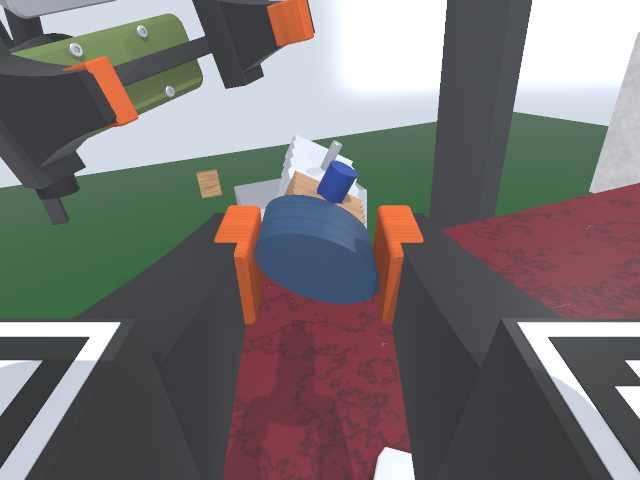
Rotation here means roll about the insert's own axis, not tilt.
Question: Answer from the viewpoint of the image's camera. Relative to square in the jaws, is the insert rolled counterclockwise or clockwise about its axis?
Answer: clockwise
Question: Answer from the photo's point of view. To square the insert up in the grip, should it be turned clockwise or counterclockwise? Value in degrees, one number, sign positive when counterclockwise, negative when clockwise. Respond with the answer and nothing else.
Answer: 25
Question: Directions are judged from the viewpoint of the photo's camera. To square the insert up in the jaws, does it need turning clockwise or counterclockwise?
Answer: counterclockwise
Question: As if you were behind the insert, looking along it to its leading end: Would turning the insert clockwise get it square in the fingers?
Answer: no
